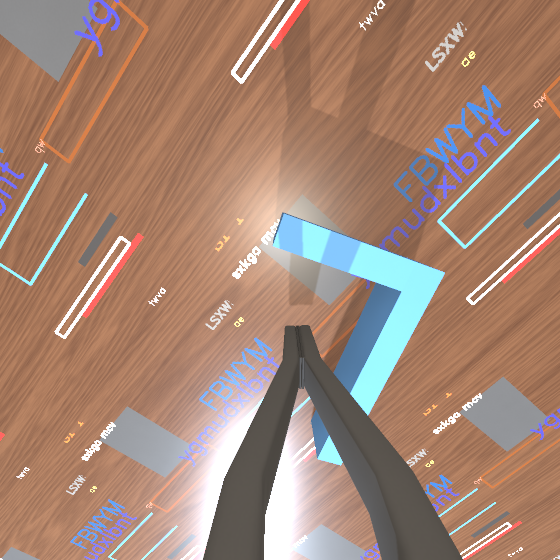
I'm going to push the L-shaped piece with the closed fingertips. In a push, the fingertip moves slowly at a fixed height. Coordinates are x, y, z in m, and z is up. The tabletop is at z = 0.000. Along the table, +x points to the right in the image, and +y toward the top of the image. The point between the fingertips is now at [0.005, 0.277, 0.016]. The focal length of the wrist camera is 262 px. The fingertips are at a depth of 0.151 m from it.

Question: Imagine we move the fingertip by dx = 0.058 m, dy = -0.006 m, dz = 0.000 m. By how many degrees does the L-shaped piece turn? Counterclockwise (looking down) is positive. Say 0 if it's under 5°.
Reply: 22
